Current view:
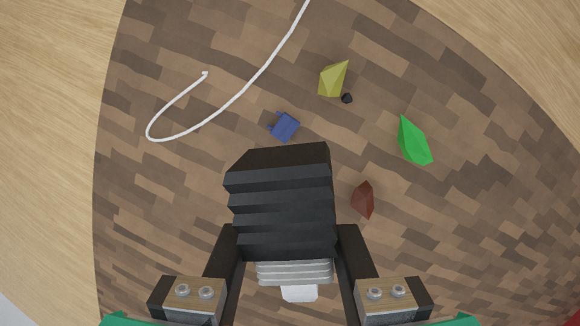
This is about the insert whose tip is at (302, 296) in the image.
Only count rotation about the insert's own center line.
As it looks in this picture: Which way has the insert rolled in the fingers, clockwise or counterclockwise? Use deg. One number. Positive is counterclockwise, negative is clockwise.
-6
